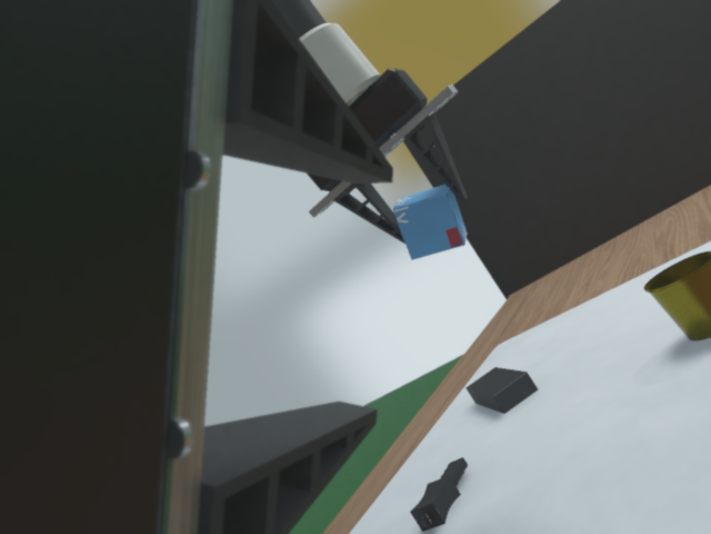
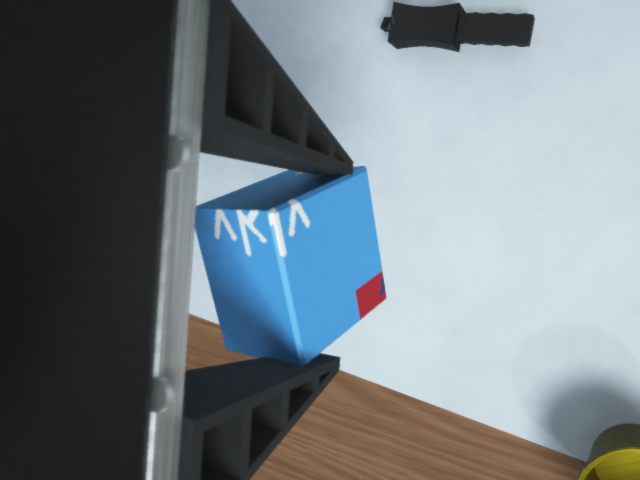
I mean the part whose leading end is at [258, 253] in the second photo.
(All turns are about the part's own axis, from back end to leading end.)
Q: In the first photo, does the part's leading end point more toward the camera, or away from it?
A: toward
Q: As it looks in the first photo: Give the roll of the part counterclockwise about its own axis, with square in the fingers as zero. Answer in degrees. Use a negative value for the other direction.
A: -22
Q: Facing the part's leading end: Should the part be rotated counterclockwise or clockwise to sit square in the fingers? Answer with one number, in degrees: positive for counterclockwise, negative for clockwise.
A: 22
